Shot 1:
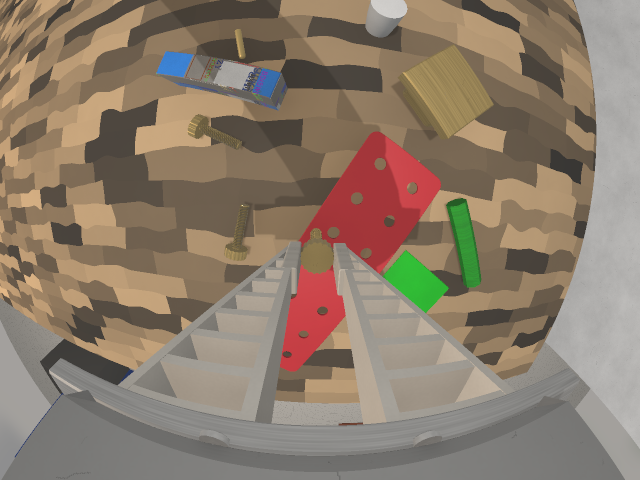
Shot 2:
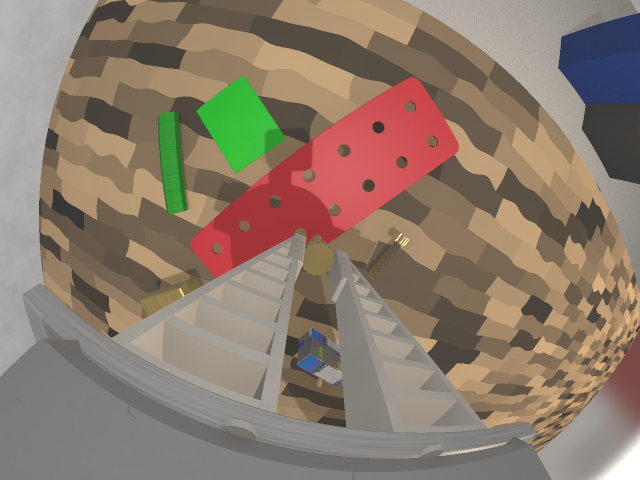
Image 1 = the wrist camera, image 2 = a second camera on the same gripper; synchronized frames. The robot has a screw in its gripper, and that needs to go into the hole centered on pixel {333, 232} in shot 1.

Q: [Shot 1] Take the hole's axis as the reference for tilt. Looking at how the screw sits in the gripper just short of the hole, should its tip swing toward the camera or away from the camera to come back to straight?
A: Its tip should swing 3° away from the camera.
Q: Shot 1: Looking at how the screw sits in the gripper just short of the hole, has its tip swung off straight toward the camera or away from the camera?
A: Its tip has swung 3° toward the camera.
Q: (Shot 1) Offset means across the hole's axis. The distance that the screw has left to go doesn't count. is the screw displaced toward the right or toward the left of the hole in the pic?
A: toward the left
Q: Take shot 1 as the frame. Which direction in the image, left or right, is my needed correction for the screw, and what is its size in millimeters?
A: Right, 12 mm
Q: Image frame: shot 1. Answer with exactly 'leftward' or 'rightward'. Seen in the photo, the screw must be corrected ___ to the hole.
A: rightward
